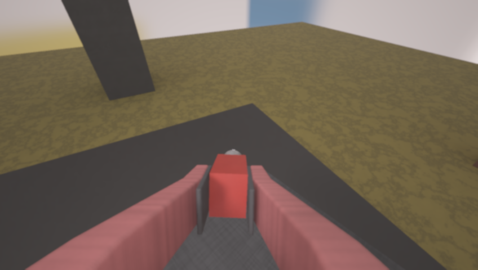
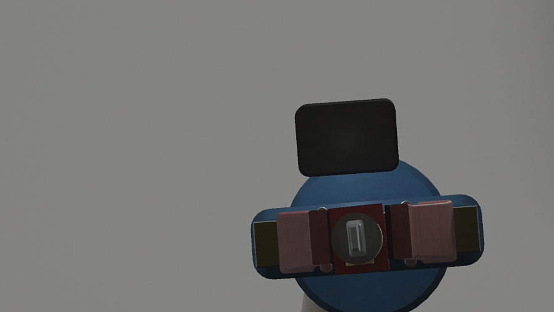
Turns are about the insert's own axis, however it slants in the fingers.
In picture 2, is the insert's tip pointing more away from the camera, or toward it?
Toward
